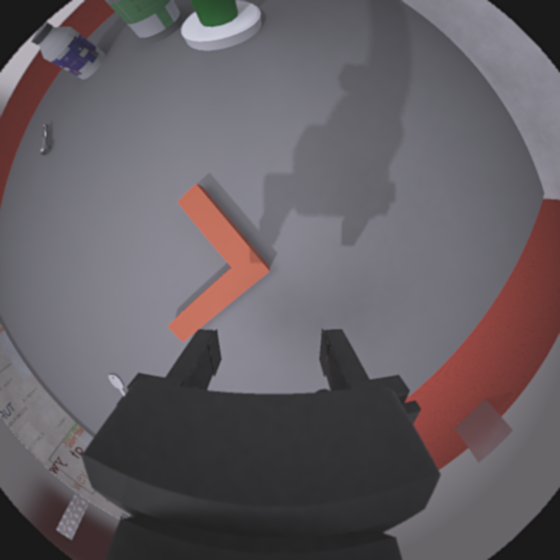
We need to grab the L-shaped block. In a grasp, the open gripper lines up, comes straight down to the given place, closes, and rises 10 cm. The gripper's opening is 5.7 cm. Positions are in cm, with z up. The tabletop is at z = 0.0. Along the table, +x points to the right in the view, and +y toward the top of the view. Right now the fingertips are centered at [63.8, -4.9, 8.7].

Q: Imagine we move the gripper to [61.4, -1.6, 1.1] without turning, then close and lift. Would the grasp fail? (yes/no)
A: no

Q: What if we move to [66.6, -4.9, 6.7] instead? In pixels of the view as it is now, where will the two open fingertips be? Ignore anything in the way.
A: [269, 329] and [355, 326]

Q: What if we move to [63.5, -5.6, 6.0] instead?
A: [226, 334] and [309, 334]
